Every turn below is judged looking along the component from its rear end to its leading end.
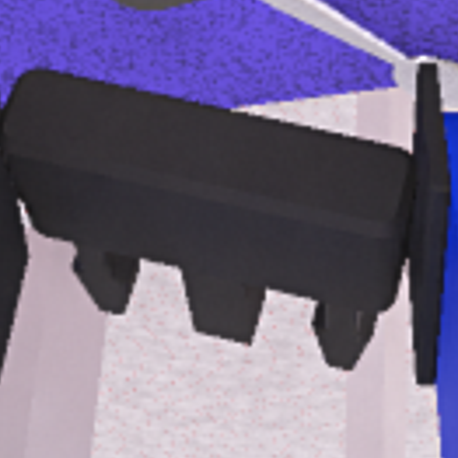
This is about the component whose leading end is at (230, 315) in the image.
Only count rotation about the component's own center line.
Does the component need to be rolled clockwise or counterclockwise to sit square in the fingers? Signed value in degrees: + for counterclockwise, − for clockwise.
14
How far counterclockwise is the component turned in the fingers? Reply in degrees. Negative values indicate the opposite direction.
-14
